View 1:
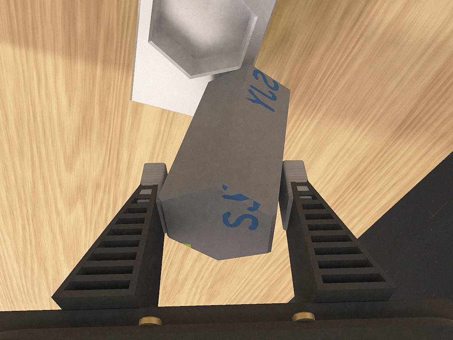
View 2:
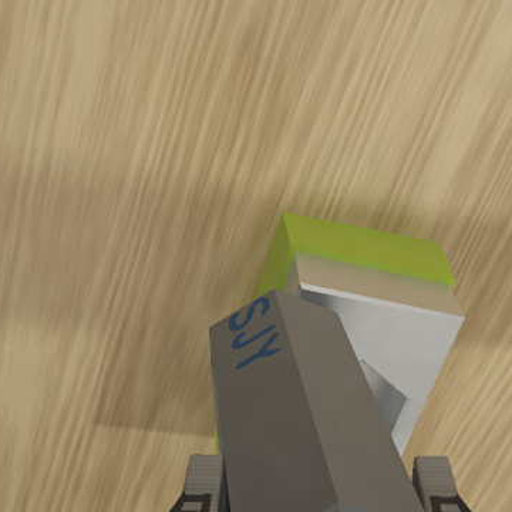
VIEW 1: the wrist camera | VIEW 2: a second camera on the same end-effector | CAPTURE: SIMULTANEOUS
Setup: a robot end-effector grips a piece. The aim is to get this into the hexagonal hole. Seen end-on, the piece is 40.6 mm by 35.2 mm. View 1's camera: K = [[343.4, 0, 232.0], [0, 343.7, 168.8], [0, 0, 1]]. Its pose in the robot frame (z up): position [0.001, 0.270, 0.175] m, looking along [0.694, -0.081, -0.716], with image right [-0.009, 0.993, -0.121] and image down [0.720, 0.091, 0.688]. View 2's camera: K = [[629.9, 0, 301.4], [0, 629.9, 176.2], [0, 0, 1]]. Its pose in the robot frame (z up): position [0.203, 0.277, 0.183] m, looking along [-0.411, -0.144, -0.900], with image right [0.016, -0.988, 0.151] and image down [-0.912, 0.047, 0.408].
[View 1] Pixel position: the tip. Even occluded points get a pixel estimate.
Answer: (248, 104)

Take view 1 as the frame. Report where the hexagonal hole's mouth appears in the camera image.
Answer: (200, 30)

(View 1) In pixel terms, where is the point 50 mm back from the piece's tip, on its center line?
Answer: (227, 185)

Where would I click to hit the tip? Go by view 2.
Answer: (273, 347)

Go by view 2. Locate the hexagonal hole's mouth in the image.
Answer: (339, 418)

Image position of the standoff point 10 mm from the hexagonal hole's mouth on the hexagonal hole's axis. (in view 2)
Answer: (343, 443)

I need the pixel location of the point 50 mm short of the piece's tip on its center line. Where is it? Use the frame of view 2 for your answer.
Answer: (313, 501)

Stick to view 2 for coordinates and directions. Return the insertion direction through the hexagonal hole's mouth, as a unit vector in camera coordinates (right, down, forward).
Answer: [-0.08, -0.39, 0.92]

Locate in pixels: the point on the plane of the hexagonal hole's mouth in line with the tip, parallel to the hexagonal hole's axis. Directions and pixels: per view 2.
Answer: (273, 337)

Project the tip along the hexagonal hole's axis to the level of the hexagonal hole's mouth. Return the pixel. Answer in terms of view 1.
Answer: (248, 98)

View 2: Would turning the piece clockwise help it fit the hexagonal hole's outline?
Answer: Yes.

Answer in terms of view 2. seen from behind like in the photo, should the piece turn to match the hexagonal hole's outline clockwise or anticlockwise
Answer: clockwise

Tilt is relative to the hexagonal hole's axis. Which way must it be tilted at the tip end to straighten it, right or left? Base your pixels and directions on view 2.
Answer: right

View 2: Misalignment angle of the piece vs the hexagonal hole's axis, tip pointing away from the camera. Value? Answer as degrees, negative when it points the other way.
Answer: -1

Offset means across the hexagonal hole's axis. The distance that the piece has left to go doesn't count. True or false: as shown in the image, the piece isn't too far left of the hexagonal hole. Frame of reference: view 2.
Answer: False

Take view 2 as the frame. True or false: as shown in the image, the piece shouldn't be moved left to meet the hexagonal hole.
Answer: True

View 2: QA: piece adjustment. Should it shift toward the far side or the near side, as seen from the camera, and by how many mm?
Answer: Far side, 33.2 mm

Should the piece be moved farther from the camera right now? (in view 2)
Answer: Yes
